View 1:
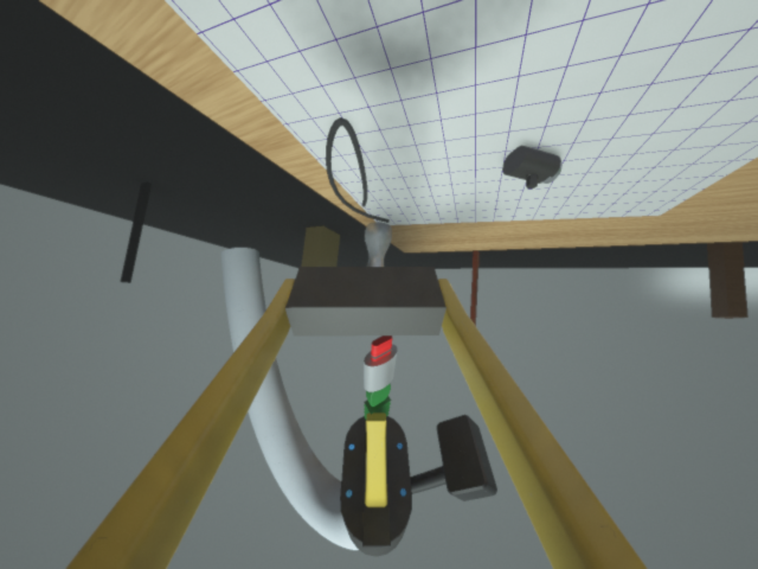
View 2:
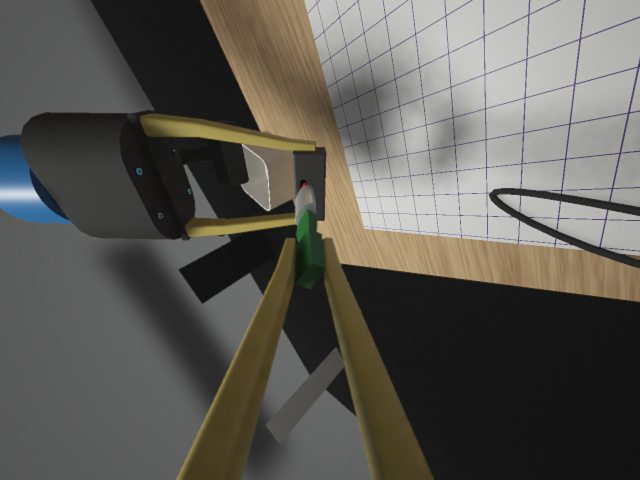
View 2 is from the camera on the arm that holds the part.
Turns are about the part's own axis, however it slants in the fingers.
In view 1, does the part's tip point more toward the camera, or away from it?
toward

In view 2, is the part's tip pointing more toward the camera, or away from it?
away

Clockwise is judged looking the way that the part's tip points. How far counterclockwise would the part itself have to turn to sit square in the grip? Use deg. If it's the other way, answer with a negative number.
+32

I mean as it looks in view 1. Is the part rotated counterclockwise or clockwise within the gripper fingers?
counterclockwise

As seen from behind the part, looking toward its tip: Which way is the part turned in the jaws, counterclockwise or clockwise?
clockwise
